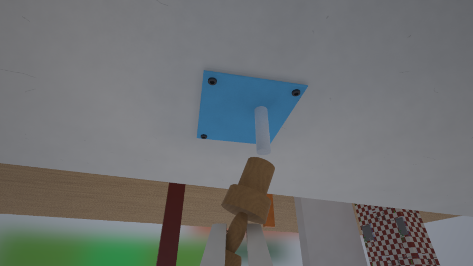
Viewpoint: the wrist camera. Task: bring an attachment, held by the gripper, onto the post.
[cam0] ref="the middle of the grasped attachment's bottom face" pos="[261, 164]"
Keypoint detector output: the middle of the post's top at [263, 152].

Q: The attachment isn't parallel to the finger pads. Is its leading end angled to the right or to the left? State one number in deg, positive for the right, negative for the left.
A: 22

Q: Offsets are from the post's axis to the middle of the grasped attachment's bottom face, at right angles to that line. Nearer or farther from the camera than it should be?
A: nearer

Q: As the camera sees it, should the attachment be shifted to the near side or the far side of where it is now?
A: the far side

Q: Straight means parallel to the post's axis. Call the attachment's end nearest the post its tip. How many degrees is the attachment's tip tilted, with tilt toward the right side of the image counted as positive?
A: 22°
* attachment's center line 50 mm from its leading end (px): [226, 259]
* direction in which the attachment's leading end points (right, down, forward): [0.37, -0.81, 0.46]
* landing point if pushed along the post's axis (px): [260, 146]
